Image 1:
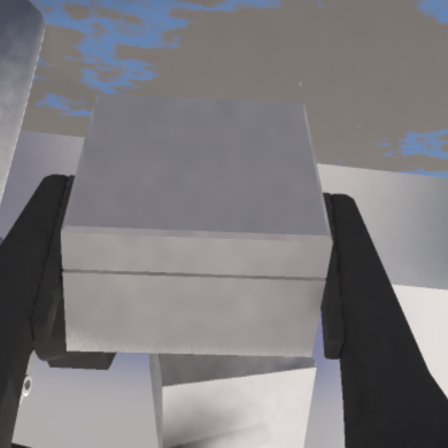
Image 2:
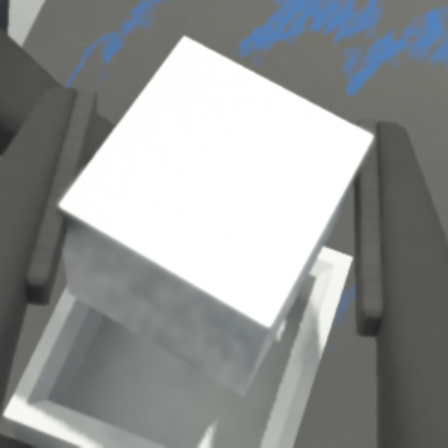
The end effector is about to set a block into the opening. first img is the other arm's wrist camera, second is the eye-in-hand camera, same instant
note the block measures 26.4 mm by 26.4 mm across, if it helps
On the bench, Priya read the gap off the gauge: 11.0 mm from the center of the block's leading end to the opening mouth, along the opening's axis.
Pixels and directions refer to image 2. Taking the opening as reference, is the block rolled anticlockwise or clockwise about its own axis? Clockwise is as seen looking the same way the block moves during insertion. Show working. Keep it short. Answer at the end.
Across its leading end, its midline runs from (124, 212) to (290, 307)
Matched to the opening, that would run from (116, 225) to (296, 294)
So it's rolled about 9° clockwise
Final answer: clockwise

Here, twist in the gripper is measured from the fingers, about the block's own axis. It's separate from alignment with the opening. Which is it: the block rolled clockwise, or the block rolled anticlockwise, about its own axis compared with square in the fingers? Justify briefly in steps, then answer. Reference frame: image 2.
Across its leading end, its midline runs from (124, 212) to (290, 307)
Square in the fingers, that would run from (109, 248) to (301, 270)
So it's rolled about 24° clockwise
Final answer: clockwise

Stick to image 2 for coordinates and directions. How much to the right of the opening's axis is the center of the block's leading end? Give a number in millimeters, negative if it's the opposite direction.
1.5

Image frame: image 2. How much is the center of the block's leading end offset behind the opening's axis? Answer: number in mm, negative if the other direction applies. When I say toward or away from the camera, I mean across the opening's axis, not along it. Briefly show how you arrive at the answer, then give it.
Image 2: leading end at (206, 259), opening at (188, 331)
Image 1: leading end at (227, 316), opening at (193, 268)
Let g be the gap along the axis, d the offset away from image 2's camera, and s the offset to the right in image 2
s ≈ 1.5 mm
In image 2 it looks 9.4 mm out along the axis: 0.28 g + 0.96 d - 0.02 s = 9.4
In image 1 it looks 8.3 mm out along the axis: 0.73 g + 0.18 d - 0.66 s = 8.3
Solving: g = 11.1 mm, d = 6.6 mm
Final answer: 6.6

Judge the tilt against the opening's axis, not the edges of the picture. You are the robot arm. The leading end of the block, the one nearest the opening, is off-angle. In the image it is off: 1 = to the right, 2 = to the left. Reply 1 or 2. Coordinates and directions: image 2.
2

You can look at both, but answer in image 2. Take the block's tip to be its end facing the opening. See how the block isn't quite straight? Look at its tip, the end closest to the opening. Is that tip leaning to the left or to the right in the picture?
Left

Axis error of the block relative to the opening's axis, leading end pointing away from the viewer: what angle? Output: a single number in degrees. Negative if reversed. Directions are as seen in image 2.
-1
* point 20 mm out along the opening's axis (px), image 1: (188, 348)
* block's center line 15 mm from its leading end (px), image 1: (223, 371)
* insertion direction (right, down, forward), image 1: [0.09, -0.86, -0.51]
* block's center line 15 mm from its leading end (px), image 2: (214, 215)
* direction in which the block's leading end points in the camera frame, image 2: [-0.14, 0.58, 0.80]
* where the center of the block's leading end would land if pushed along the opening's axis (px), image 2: (203, 286)
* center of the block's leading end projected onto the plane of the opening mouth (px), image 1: (231, 272)

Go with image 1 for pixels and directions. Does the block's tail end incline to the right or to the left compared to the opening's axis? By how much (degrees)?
1° right
